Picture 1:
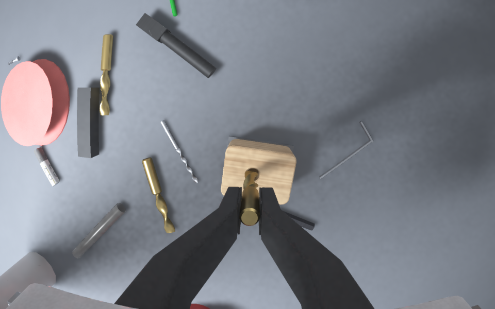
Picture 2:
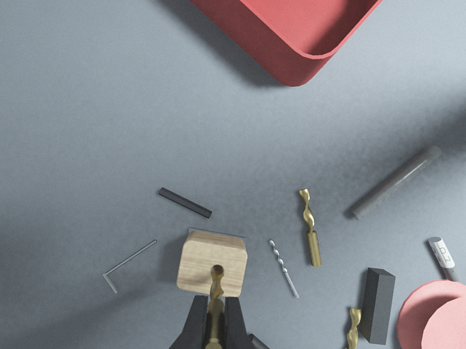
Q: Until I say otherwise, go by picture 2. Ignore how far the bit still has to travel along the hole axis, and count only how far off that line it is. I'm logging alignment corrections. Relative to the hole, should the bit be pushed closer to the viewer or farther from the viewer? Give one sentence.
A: It should be pushed closer to the viewer.
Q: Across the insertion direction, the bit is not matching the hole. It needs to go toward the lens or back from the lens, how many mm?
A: Toward the lens, 1.3 mm.
